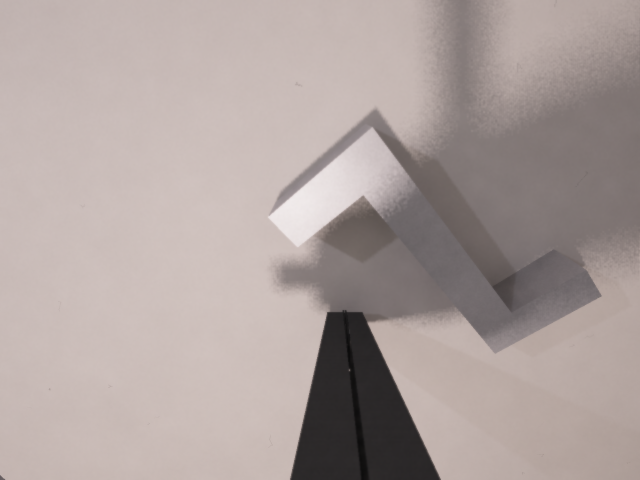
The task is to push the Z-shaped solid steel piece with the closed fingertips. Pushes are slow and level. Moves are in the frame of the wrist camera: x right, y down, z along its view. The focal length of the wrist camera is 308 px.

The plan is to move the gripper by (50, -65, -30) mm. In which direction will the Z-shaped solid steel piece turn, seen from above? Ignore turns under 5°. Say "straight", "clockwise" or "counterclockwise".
clockwise
